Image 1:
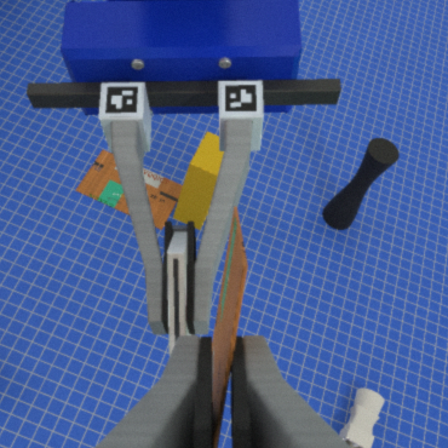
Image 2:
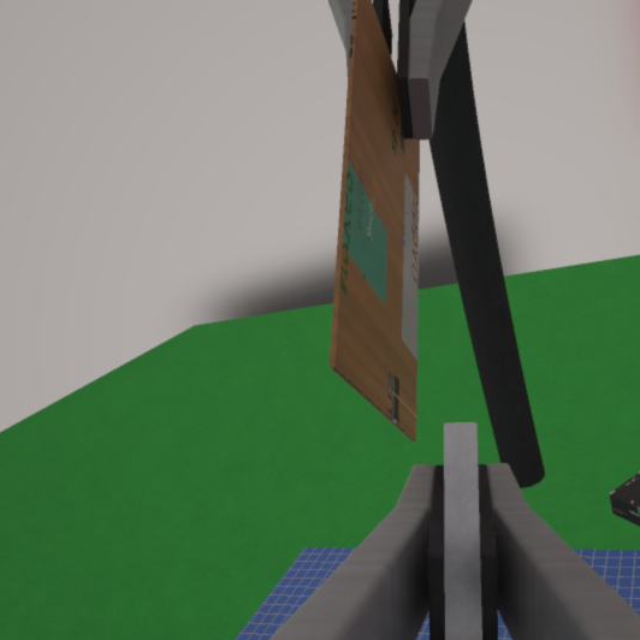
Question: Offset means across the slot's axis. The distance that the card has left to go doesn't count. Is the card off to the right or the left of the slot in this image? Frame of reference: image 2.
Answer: The left

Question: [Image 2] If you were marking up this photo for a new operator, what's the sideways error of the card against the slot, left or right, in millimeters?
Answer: Left, 16.2 mm

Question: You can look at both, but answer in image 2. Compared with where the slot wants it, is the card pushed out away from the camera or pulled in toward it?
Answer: Pulled in
